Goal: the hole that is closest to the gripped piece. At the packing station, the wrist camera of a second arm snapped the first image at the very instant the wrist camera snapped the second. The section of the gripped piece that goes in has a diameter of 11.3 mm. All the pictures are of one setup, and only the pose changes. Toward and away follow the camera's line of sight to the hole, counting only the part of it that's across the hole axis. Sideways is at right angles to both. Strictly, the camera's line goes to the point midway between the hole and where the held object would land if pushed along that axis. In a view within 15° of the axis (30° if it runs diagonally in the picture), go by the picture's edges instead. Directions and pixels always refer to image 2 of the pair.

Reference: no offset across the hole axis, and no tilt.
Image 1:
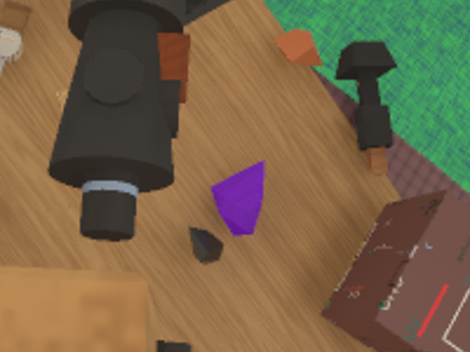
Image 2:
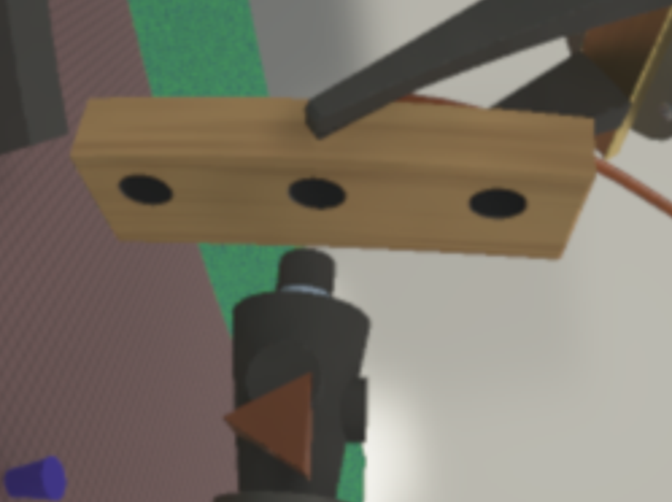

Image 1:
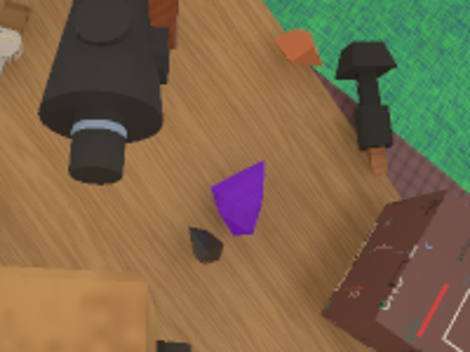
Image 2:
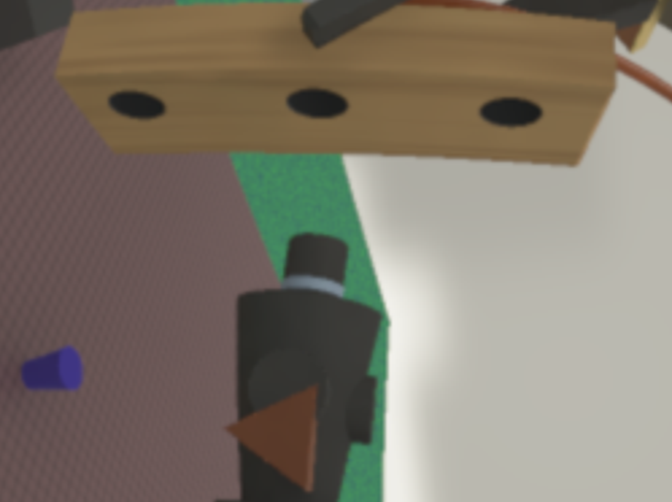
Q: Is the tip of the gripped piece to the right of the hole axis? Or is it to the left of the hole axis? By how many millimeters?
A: 3 mm right
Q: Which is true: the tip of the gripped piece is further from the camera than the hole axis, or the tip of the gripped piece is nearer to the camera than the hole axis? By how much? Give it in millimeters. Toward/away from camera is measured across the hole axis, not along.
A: 2 mm further

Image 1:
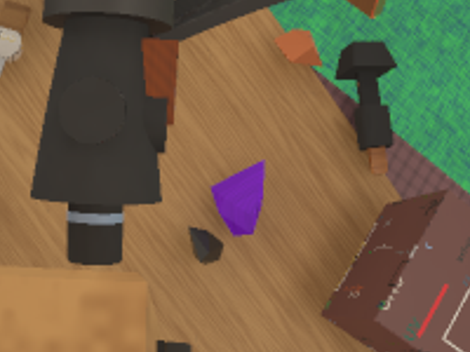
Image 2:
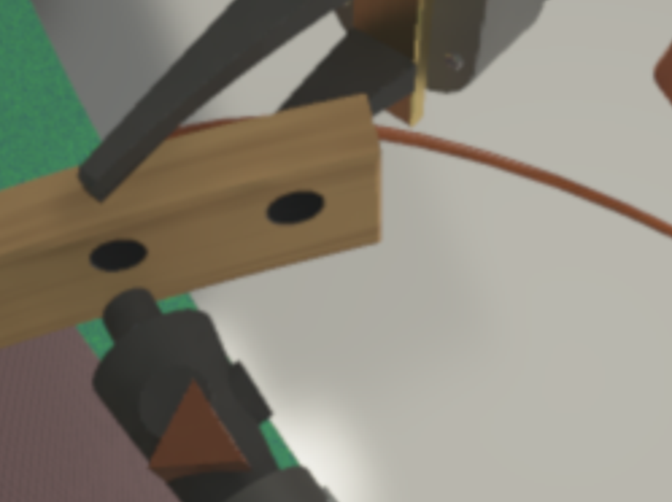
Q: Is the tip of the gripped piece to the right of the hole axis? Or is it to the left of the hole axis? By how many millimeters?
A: 0 mm
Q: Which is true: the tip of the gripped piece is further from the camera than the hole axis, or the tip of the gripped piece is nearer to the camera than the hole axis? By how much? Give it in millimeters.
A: 2 mm further
